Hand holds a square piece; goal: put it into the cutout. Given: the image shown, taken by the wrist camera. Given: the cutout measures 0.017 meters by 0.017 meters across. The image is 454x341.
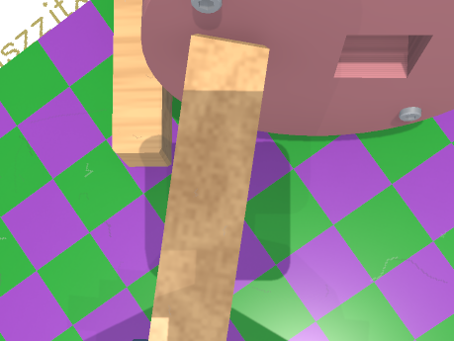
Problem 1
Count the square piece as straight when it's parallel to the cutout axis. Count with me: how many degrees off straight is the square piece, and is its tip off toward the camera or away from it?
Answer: 2 degrees, toward the camera.

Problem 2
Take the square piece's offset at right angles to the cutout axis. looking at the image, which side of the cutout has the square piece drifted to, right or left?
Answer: left

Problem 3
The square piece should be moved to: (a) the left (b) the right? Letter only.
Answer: b

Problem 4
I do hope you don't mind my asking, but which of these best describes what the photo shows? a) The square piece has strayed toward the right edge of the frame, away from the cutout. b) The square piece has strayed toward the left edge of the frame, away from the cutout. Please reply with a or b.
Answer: b

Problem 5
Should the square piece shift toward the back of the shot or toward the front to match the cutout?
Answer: Toward the back

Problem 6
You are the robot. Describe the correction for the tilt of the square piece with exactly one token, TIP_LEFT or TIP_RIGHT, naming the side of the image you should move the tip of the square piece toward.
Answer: TIP_LEFT

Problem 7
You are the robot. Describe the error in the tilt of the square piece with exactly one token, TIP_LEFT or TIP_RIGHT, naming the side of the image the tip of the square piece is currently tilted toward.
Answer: TIP_RIGHT

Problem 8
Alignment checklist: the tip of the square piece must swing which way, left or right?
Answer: left

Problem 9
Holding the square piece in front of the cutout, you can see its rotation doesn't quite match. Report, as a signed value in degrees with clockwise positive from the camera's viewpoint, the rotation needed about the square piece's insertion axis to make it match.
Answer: -7 degrees
